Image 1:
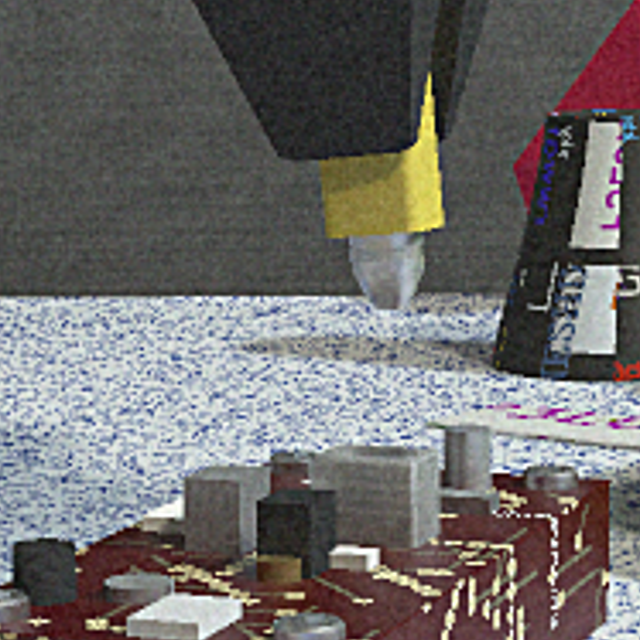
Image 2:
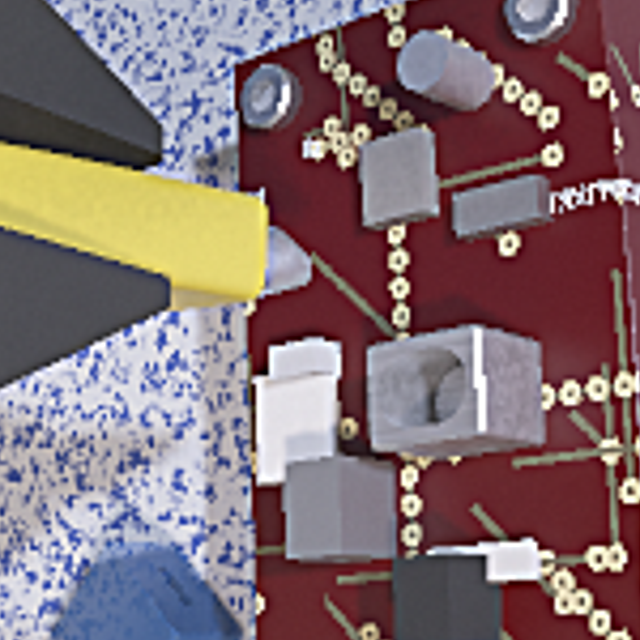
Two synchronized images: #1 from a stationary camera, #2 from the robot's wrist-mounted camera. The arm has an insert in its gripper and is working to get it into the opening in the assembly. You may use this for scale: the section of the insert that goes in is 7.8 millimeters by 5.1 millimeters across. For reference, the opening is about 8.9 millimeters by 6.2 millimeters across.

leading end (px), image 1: [392, 308]
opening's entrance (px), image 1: [375, 452]
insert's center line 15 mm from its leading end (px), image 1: [378, 164]
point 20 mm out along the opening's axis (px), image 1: [374, 259]
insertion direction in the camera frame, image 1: [0.02, 0.97, 0.24]
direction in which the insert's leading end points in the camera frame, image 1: [0.11, 0.97, 0.20]
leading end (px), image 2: [295, 271]
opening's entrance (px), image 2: [421, 387]
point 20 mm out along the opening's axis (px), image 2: [252, 355]
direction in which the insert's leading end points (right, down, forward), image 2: [0.80, -0.01, 0.59]
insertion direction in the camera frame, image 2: [0.75, 0.00, 0.67]
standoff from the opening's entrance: 14 mm
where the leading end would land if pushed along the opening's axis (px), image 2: [409, 300]
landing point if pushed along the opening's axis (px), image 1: [392, 440]
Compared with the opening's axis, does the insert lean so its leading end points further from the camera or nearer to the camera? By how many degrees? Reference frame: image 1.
nearer, 2°
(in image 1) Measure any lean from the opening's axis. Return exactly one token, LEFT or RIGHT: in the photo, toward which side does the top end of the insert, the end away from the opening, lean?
LEFT
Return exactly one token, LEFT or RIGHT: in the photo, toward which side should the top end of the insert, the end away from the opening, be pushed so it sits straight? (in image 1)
RIGHT
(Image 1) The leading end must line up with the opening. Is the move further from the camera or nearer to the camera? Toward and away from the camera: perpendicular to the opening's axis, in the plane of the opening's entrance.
nearer
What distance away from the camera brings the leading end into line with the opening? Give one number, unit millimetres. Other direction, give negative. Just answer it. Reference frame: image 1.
-7
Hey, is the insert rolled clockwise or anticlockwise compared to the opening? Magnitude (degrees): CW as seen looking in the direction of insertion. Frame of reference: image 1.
clockwise, 6°
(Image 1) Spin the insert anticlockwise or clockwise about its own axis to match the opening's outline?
anticlockwise
